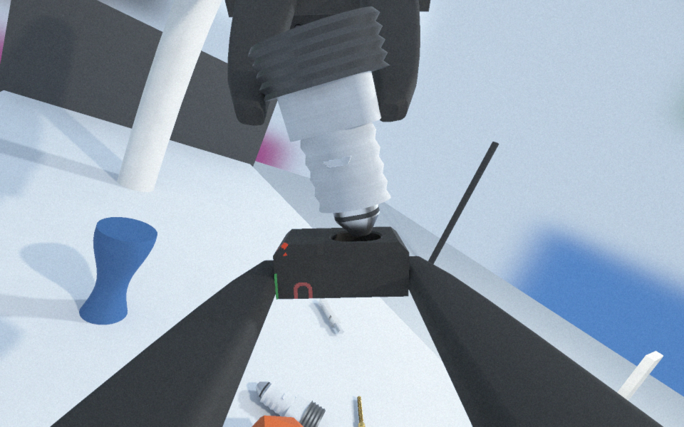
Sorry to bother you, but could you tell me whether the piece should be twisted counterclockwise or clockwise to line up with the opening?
Counterclockwise
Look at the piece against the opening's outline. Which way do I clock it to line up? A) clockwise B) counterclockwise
B
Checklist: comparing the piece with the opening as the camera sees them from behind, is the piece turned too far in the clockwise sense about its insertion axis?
Yes
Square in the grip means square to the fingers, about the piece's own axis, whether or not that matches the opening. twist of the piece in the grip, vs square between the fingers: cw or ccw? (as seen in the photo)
cw
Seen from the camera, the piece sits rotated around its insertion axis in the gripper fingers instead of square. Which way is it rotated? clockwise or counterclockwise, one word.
clockwise
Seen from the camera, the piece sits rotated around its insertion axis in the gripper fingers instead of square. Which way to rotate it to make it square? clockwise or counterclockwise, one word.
counterclockwise
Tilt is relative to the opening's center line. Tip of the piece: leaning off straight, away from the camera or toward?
Away
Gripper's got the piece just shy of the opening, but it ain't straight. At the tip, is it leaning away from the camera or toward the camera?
Away
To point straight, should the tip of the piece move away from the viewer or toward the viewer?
toward
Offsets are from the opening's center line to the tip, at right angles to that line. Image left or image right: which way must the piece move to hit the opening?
Image left
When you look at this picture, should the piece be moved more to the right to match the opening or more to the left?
left
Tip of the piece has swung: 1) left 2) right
2
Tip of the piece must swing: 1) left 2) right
1
